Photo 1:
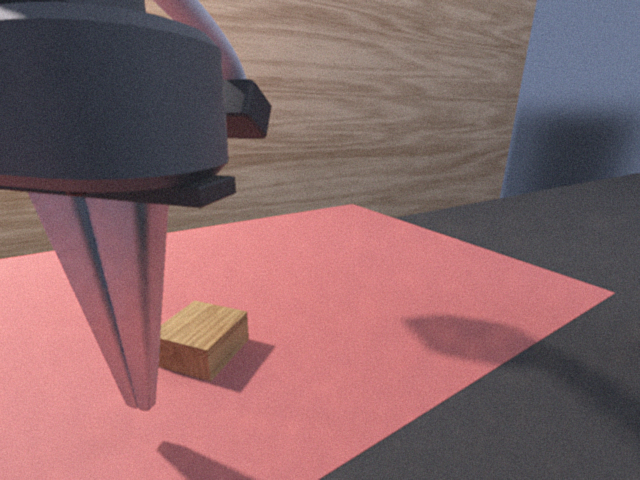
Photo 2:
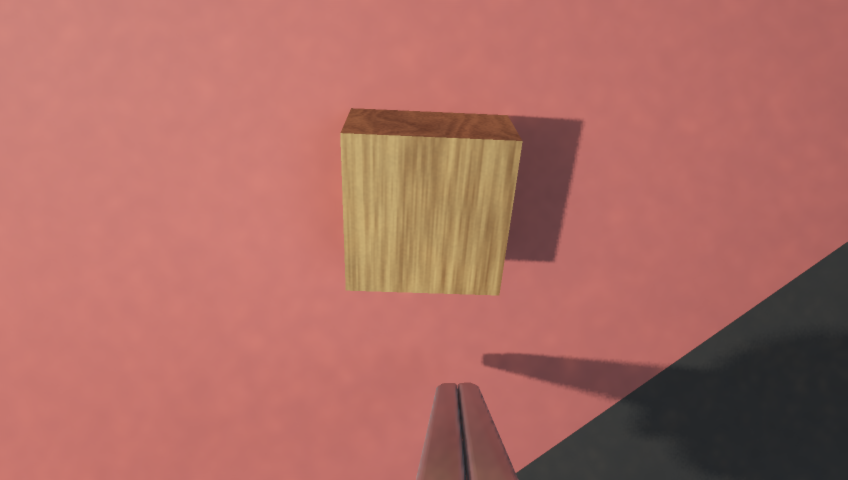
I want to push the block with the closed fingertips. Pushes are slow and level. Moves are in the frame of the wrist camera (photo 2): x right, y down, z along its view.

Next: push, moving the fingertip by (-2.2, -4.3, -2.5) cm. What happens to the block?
It slides, and turns clockwise by about 20° (seen from above).

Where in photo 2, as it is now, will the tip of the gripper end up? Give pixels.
(373, 236)

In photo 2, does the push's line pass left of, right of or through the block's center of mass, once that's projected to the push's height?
Left of it

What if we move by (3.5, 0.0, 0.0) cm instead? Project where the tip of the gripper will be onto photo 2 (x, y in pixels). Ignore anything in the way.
(577, 388)

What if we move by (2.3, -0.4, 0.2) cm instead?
(535, 373)

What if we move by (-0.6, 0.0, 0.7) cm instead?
(437, 381)
